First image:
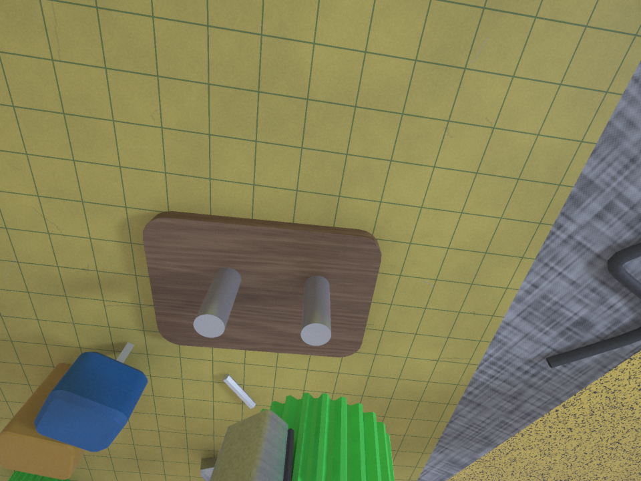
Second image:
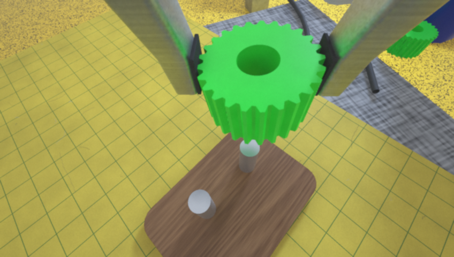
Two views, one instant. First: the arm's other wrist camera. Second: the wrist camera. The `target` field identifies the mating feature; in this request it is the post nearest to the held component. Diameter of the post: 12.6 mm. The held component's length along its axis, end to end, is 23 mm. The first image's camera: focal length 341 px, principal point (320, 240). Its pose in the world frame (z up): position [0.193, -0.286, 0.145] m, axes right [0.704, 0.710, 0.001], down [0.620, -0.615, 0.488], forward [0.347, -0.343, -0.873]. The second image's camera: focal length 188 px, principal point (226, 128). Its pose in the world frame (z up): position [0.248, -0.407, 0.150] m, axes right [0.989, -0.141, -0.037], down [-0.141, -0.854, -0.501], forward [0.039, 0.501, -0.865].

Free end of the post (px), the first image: (316, 334)
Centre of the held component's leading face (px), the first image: (319, 441)
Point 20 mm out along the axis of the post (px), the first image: (315, 375)
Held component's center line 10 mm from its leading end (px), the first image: (316, 476)
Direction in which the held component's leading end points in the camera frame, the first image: [0.07, -0.44, 0.89]
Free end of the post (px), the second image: (249, 147)
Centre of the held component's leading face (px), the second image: (256, 101)
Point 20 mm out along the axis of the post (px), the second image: (252, 132)
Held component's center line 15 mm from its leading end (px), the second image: (257, 76)
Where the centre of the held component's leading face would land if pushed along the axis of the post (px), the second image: (249, 144)
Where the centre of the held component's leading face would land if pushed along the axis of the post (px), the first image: (319, 333)

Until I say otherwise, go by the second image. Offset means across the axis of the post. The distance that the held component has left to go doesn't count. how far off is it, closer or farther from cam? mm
farther, 1.8 mm

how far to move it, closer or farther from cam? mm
closer, 1.8 mm

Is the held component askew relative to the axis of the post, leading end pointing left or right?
Right
